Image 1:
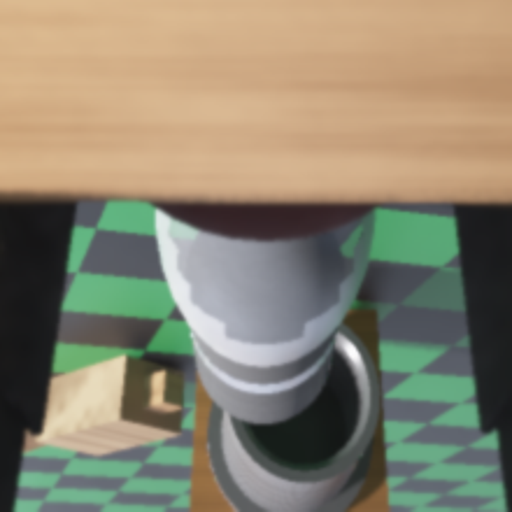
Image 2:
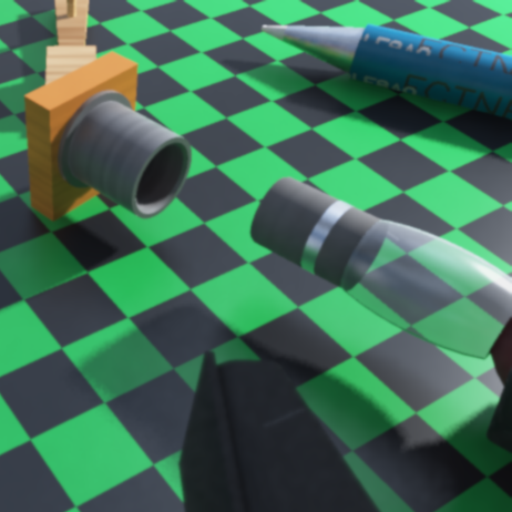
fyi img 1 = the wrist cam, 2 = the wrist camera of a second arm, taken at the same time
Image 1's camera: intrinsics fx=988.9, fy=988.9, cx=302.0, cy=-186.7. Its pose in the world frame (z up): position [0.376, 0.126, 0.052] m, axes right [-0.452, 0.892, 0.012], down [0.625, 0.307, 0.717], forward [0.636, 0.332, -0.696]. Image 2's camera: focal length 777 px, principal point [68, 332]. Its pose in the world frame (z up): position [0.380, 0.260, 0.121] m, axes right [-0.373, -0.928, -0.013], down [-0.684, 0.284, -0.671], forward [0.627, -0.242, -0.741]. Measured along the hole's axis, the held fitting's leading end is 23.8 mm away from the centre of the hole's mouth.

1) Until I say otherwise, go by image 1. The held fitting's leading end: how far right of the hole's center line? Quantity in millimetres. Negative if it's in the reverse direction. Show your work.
Tip at [264, 346], hole at [303, 392]
Gap along the axis ≈ 23.8 mm
Pushed straight in, it lands at [252, 405]
Its miss has a component of 51.5 px left
Scale that way ≈ 7.88 px/mm
Offset = 51.5 / 7.88 = 6.5 mm
Answer: -6.5
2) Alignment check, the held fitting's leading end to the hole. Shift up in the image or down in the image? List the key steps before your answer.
Tip at [264, 346], hole at [303, 392]
Gap along the axis ≈ 23.8 mm
Pushed straight in, it lands at [252, 405]
Its miss has a component of 14.6 px down in the image
Scale that way ≈ 8.92 px/mm
Offset = 14.6 / 8.92 = 1.6 mm
Answer: Up
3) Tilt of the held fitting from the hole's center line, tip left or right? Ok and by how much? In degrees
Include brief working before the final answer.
Tip at [264, 346]
50 mm back along its center line: [267, 133]
If it were straight, that would be at [308, 133]
The difference has a component of 41.5 px left
At about 13.78 px/mm, that's 41.5 / 13.78 = 3.0 mm
Its back end leans asin(3.0 / 50) = 3° that way, so its tip points right
Answer: Right, 3°
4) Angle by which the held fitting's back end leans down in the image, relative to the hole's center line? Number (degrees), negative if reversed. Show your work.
Tip at [264, 346]
50 mm back along its center line: [267, 133]
If it were straight, that would be at [308, 133]
The difference has a component of 1.9 px down in the image
At about 13.01 px/mm, that's 1.9 / 13.01 = 0.1 mm
Its back end leans asin(0.1 / 50) = 0° that way
Answer: 0
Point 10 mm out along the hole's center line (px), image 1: [311, 368]
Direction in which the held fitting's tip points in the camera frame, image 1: [-0.03, 0.69, 0.72]
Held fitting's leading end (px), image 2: [270, 209]
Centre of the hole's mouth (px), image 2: [162, 178]
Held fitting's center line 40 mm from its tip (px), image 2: [456, 301]
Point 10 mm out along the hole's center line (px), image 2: [197, 199]
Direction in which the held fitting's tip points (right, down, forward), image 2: [-0.73, -0.50, 0.47]
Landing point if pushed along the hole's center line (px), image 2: [182, 160]
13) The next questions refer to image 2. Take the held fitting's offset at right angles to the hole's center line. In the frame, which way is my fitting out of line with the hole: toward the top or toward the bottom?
top
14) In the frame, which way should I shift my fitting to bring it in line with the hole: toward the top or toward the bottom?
bottom
